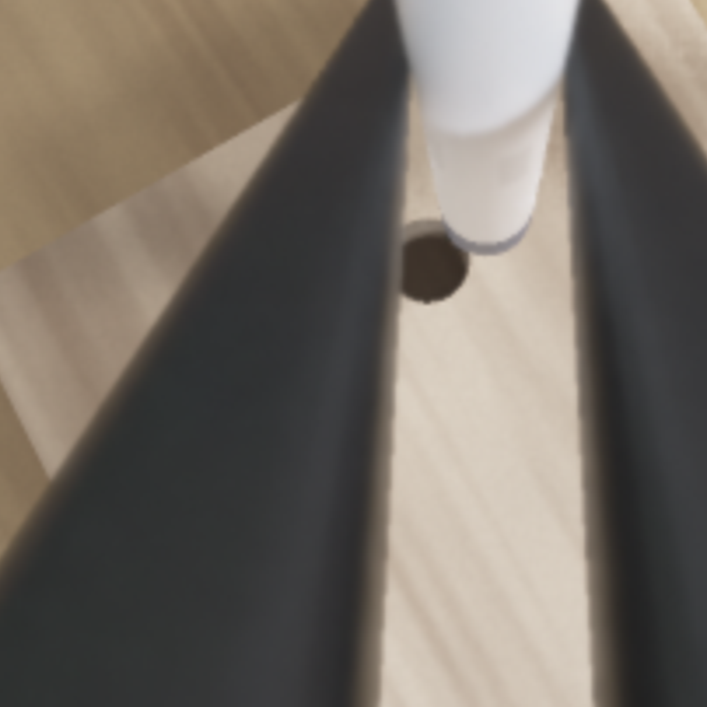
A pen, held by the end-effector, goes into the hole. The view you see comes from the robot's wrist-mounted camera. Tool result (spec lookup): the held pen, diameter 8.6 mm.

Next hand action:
Shift the pen 5.6 mm left and 2.8 mm down in the image. Then slide it straight in.
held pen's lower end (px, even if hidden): [486, 211]
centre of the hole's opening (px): [427, 260]
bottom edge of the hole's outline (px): [427, 303]
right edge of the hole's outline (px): [470, 260]
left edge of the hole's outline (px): [385, 260]
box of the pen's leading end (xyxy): [452, 177, 520, 246]
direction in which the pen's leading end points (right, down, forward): [0.00, 0.28, 0.96]
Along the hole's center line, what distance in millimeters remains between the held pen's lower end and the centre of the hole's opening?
Can't tell exactly when looking along the axis: probably 6 to 26 mm. A side view would settle it.
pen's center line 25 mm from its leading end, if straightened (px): [496, 178]
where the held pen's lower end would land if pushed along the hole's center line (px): [479, 234]
